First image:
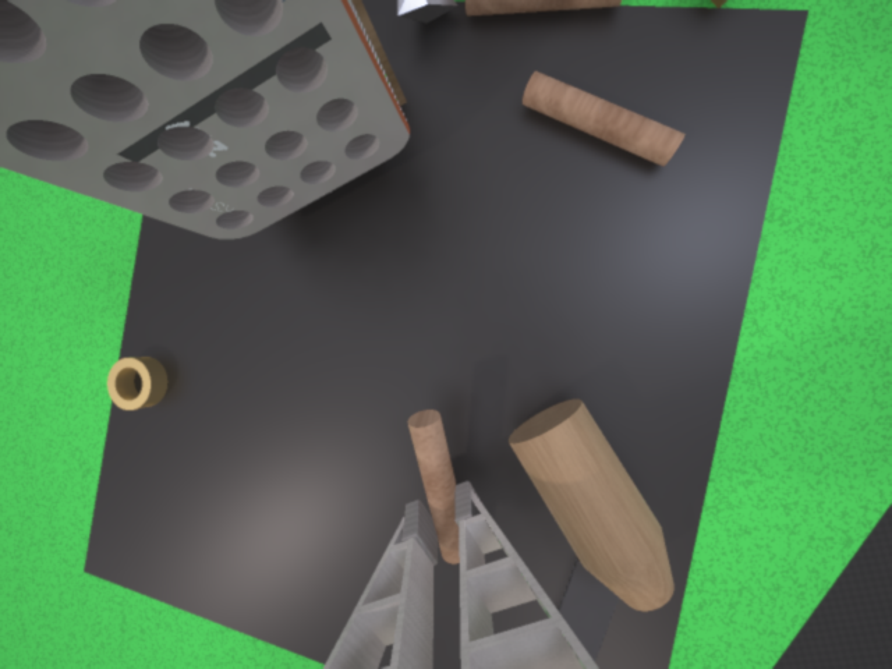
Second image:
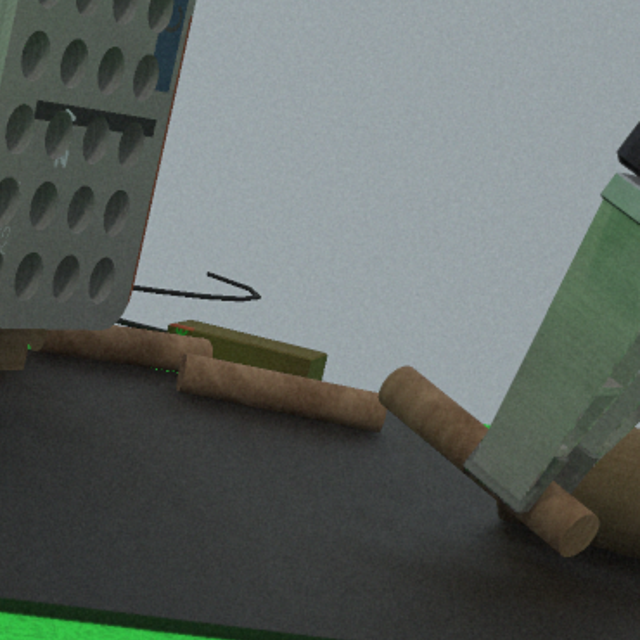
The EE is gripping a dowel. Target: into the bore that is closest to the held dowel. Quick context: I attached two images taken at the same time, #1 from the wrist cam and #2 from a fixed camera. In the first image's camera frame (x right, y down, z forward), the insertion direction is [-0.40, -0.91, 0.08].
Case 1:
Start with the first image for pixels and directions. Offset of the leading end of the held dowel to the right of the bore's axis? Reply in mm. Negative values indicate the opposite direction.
0.6

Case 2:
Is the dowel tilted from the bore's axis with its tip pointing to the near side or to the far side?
Near side

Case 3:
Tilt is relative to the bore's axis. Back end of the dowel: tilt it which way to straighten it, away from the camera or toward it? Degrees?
Toward the camera, 22.7°

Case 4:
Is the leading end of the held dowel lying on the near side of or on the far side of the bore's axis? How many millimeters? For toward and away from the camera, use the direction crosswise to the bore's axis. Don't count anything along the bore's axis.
Far side, 3.5 mm

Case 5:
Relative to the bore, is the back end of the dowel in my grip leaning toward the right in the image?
No

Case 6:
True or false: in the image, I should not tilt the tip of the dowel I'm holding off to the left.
False

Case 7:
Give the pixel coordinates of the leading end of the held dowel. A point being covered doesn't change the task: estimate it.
(424, 418)

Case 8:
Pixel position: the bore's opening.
(318, 172)

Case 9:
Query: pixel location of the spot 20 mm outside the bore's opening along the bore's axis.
(339, 223)

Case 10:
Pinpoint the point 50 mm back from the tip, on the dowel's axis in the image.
(452, 534)

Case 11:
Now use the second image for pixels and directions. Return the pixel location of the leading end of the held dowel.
(397, 386)

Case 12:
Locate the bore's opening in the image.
(66, 278)

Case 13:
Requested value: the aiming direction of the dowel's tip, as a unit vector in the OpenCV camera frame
[-0.49, -0.49, 0.72]

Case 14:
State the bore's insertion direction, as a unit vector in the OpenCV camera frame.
[-0.77, -0.21, 0.60]

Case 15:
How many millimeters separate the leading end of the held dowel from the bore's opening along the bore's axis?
92.2 mm

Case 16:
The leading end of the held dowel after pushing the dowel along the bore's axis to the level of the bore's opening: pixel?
(62, 291)

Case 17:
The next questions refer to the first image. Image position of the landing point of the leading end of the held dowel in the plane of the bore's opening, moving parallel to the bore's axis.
(321, 177)
